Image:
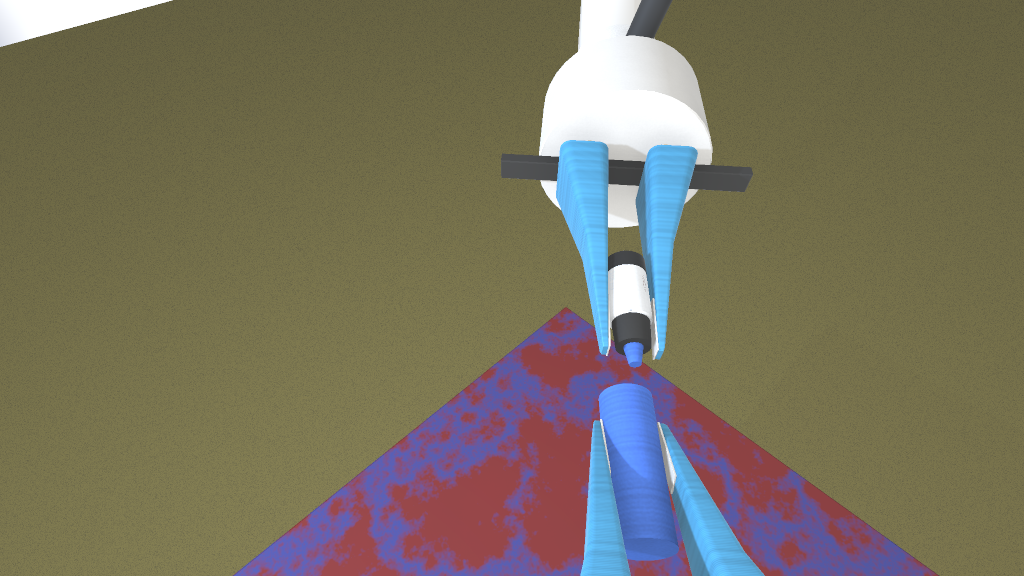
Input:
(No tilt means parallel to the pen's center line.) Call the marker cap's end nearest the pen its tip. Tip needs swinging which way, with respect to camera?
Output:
Toward the camera.

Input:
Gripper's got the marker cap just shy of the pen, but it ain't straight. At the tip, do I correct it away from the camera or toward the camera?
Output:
Toward

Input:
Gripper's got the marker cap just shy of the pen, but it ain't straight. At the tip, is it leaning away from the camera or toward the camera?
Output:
Away

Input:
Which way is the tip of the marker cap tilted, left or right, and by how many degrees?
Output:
Left, 1.8 degrees

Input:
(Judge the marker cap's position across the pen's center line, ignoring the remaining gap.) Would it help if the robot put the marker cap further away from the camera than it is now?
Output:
No

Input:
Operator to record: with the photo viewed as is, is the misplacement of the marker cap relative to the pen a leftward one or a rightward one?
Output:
Leftward
